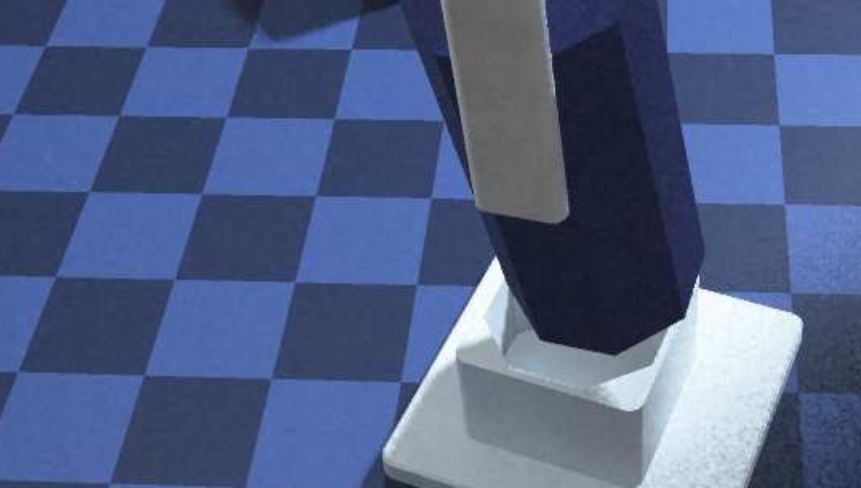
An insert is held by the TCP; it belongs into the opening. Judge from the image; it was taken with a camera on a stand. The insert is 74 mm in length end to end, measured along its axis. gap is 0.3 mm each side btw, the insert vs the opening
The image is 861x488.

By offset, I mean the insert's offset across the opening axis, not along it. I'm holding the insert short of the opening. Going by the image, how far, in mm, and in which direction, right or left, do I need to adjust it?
5 mm, left
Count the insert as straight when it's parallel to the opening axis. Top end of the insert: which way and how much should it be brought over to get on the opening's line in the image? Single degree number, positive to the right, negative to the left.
8°
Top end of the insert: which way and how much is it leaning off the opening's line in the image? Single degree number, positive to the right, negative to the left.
-8°
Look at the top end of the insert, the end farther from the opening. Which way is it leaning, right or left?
Left
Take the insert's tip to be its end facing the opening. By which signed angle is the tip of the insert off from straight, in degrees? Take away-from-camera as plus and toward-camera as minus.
+10°
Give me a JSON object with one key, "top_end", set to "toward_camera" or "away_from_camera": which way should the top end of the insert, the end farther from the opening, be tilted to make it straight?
{"top_end": "away_from_camera"}
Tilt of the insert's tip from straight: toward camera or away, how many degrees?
Away, 10°
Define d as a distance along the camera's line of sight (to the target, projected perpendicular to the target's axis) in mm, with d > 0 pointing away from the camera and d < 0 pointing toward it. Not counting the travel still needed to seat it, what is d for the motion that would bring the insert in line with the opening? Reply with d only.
5
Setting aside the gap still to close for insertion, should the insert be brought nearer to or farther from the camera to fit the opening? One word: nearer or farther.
farther
